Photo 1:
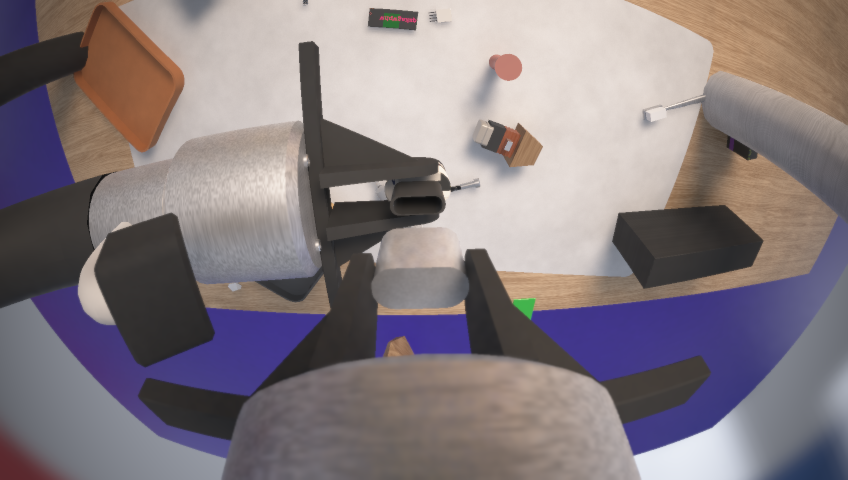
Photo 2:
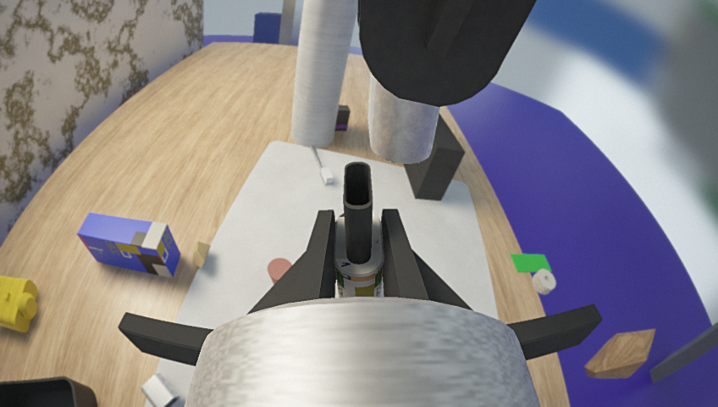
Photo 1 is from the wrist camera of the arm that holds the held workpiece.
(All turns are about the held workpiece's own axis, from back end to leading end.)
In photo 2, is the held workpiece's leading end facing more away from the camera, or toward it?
away
